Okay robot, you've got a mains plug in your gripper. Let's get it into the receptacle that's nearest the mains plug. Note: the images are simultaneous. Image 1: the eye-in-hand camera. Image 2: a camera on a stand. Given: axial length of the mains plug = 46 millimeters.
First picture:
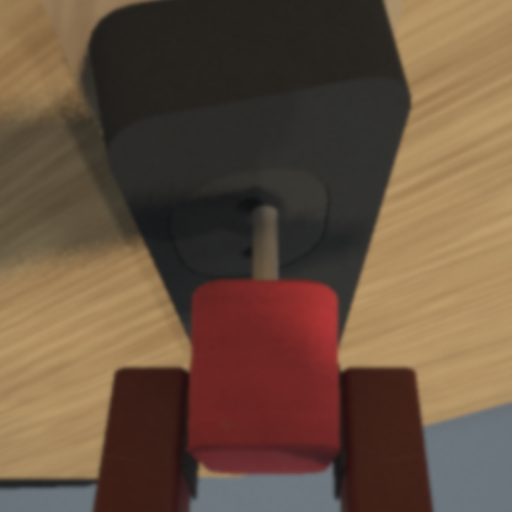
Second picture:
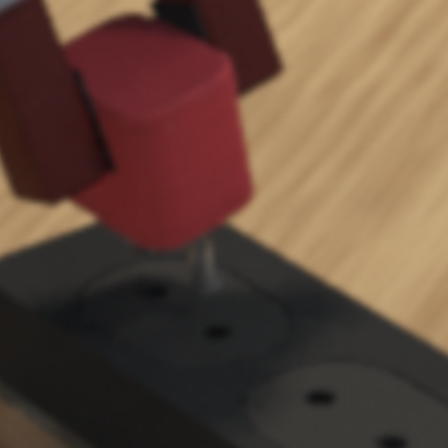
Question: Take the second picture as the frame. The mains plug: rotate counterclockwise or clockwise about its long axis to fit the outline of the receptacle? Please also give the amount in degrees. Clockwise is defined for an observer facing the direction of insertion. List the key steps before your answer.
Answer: Across its tip, its midline runs from [165, 275] to [183, 264]
Matched to the receptacle, that would run from [165, 275] to [183, 264]
So it's rolled about 0°
So: 0 degrees

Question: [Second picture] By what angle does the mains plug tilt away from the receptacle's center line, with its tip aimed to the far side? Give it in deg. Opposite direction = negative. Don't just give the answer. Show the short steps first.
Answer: If it were straight, the mains plug would be seen about 62° from end-on
It's seen about 55° from end-on
Its back end leans 62 - 55 = 7° to the near side, so its tip points to the far side
So: 7

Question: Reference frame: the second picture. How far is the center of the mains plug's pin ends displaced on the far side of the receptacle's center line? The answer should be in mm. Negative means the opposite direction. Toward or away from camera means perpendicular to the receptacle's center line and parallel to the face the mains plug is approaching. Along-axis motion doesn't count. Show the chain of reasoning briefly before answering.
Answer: The second picture: tip at [174, 270], receptacle at [183, 310]
The first picture: tip at [266, 236], receptacle at [251, 231]
Let g be the gap along the axis, d the offset away from the second picture's camera, and s the offset to the right in the second picture
s ≈ -1.8 mm
In the second picture it looks 7.4 mm out along the axis: 0.88 g + 0.48 d = 7.4
In the first picture it looks 1.6 mm out along the axis: 0.88 g - 0.36 d + 0.32 s = 1.6
Solving: g = 5.0 mm, d = 6.2 mm
So: 6.2

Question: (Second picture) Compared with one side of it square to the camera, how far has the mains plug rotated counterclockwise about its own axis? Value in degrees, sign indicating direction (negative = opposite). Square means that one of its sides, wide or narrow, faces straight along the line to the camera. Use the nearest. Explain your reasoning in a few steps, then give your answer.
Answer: Across its tip, its midline runs from [165, 275] to [183, 264]
Square to the camera, that would run from [163, 272] to [185, 267]
So it's rolled about 32° counterclockwise
So: 32
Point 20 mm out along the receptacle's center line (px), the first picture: [270, 319]
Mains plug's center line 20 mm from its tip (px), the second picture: [156, 180]
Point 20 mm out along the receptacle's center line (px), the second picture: [184, 213]
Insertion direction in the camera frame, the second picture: [-0.01, 0.95, 0.32]
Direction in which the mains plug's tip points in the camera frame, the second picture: [0.16, 0.89, 0.43]
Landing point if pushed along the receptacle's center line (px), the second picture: [174, 294]
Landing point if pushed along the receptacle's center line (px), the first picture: [261, 213]

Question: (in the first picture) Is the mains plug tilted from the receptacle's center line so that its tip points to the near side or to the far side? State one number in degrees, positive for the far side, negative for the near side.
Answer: 1

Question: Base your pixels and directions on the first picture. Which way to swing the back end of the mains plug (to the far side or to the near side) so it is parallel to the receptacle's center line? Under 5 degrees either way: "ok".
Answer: ok

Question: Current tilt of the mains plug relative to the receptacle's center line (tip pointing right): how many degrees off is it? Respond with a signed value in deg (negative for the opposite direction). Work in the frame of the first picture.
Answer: 12

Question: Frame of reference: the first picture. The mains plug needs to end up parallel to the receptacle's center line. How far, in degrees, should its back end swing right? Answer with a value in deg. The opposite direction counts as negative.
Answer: 12

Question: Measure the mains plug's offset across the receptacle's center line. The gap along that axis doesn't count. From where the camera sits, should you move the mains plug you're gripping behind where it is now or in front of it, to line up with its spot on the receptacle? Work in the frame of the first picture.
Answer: Behind

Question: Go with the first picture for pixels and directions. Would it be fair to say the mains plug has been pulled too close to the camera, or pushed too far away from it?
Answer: pulled
